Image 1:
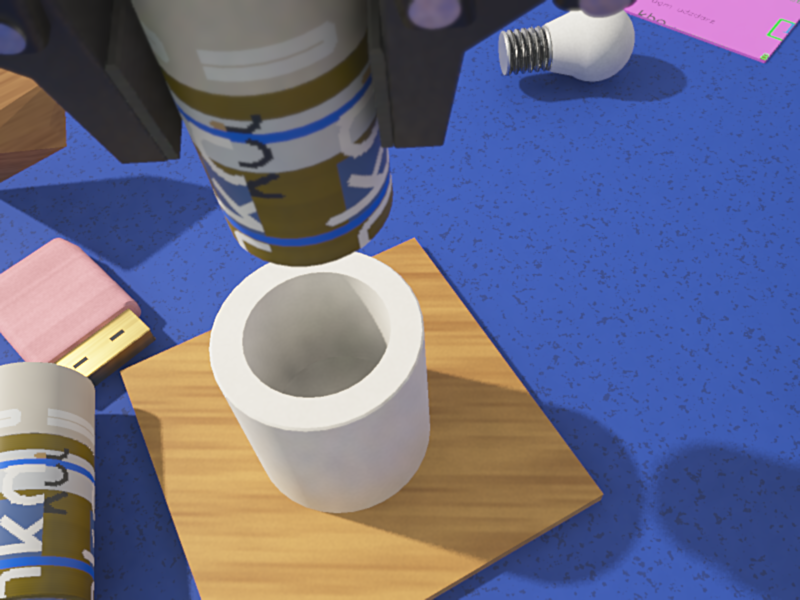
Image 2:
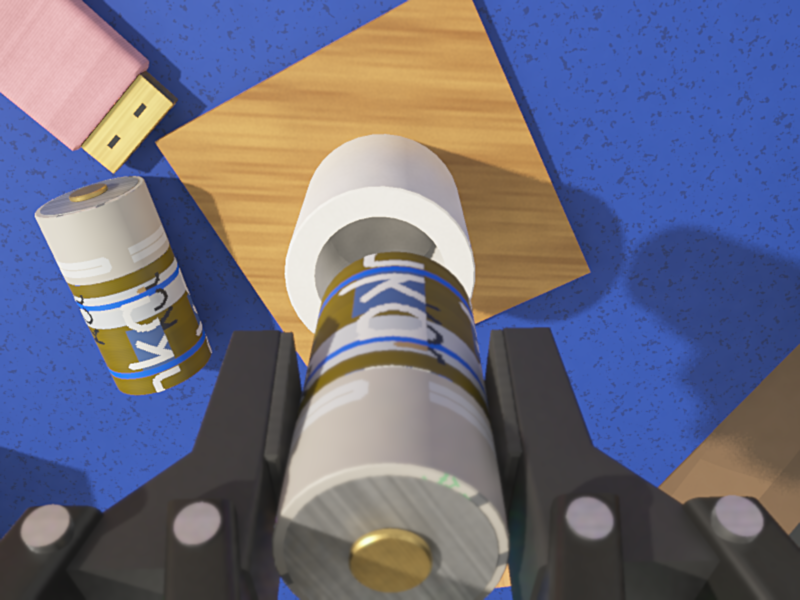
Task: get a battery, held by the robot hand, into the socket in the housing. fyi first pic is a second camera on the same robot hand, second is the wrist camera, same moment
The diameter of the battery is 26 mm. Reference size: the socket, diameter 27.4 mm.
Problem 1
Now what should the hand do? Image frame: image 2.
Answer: Swing the battery's rear end 2° towards the camera, pivoting on its tip. Move the battery 3.0 mm left and 5.8 mm away from the camera. Then slide it straight in.
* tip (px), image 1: [310, 200]
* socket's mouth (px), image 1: [316, 331]
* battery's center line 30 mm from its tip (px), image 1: [266, 37]
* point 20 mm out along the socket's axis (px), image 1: [297, 263]
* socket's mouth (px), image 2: [380, 278]
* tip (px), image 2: [396, 319]
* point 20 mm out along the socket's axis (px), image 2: [378, 325]
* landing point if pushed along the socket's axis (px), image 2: [395, 253]
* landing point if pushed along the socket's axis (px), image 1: [334, 304]
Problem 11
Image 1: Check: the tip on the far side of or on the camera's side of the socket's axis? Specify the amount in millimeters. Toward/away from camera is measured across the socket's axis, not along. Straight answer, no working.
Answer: far side, 4.8 mm
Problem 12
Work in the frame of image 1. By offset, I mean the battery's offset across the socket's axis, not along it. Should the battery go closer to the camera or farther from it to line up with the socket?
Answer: Closer
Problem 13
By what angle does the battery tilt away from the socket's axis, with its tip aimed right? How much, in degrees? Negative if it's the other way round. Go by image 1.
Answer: 1
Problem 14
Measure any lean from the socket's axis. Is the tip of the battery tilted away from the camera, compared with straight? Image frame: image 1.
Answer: Yes
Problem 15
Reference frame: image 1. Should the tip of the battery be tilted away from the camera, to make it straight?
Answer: No
